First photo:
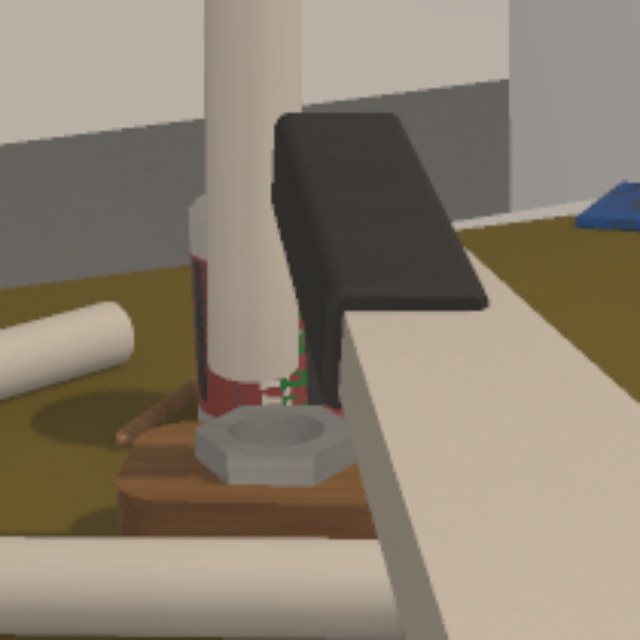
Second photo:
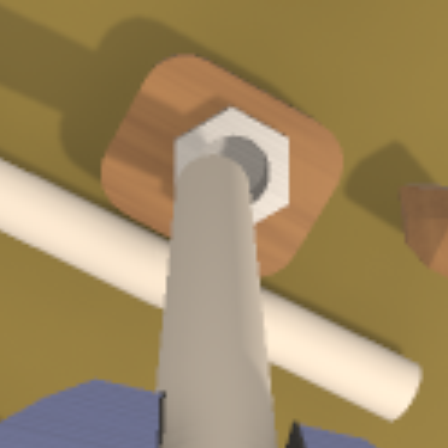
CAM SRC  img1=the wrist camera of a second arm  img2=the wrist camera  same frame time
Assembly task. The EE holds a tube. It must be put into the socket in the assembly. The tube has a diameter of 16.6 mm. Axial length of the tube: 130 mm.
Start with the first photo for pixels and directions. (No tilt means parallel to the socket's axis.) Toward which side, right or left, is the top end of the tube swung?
right
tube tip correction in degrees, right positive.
2
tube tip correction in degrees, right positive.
2
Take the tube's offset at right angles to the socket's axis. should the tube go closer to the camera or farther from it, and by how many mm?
farther from the camera, 3.7 mm
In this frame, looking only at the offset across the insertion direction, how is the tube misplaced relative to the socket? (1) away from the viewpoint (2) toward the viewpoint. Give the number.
2
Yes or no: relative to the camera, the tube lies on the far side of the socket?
No
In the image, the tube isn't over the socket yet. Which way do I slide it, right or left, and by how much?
Right, 3.7 mm
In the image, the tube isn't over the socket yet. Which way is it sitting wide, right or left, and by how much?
Left, 3.7 mm
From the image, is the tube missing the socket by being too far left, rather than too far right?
Yes
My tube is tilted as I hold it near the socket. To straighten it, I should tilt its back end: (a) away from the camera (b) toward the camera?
a
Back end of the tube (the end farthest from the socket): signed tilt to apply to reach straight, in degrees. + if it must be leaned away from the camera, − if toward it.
9°
